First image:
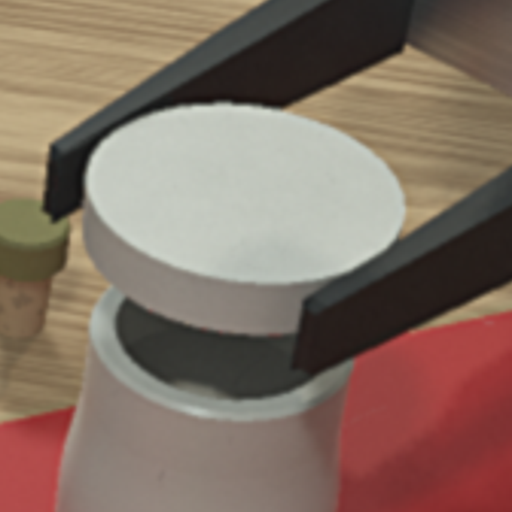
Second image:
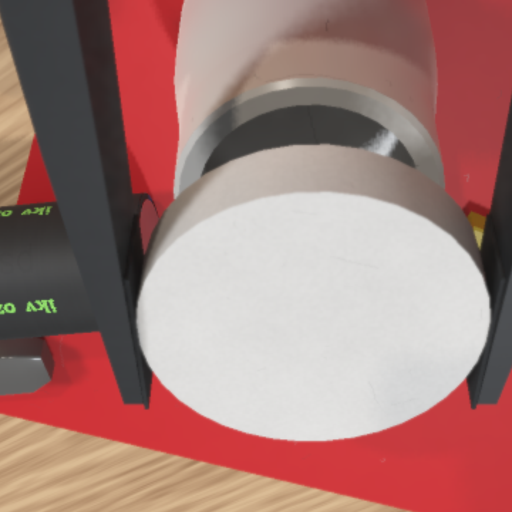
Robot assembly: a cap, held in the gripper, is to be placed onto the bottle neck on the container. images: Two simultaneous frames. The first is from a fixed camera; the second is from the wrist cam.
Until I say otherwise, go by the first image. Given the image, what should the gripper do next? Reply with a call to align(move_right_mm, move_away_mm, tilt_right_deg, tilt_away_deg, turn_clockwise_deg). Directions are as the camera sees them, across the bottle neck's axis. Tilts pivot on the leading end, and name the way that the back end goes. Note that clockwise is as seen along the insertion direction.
align(0.2, 0.3, 0, 0, 0)
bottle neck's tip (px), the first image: (222, 332)
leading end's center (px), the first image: (236, 241)
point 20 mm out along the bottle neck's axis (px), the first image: (236, 246)
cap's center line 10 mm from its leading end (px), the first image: (243, 196)
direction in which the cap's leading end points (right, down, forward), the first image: [0.00, 0.79, 0.62]
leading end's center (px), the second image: (311, 284)
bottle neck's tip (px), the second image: (309, 201)
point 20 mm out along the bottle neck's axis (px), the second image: (311, 276)
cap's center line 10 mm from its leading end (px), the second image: (312, 326)
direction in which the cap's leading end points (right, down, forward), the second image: [0.00, -0.75, 0.66]
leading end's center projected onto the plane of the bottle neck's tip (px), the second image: (309, 203)
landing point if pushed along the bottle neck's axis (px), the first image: (221, 333)

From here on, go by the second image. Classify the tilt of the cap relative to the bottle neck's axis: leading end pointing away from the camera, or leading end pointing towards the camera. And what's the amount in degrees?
0 degrees
